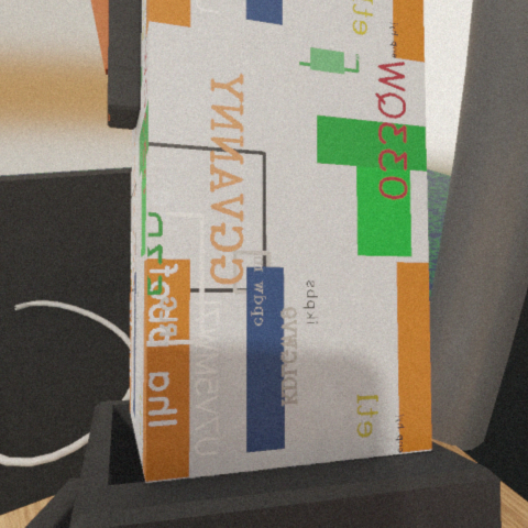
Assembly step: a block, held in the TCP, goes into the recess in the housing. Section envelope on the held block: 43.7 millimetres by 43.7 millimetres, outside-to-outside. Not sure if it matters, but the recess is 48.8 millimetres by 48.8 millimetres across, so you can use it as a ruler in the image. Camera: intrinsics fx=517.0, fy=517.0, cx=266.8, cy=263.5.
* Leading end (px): [258, 427]
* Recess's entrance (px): [246, 424]
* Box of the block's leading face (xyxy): [129, 395, 431, 483]
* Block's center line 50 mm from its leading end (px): [257, 158]
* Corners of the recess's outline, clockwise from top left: [113, 404], [319, 391], [434, 451], [107, 485]
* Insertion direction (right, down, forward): [0.00, 1.00, -0.05]
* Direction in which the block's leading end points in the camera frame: [0.00, 1.00, -0.05]
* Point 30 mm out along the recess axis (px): [245, 265]
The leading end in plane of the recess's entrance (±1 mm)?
Yes
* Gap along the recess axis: 0.2 mm
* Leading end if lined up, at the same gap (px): [246, 423]
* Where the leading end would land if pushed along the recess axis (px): [258, 427]
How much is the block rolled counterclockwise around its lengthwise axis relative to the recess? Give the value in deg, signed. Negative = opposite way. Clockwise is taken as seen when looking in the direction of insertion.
2
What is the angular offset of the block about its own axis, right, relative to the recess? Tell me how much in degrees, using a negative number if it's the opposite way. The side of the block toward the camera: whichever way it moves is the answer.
2
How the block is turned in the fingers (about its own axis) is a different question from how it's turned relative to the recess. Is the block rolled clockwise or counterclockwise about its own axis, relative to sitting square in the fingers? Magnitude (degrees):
0°
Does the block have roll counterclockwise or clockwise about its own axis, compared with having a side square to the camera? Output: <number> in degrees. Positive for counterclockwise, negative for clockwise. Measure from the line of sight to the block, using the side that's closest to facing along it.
17
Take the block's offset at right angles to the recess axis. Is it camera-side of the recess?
Yes.
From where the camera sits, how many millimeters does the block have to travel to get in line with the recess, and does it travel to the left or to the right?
2.2 mm, to the left
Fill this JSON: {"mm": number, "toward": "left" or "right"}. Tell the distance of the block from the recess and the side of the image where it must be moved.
{"mm": 2.2, "toward": "left"}
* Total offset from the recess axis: 3.4 mm
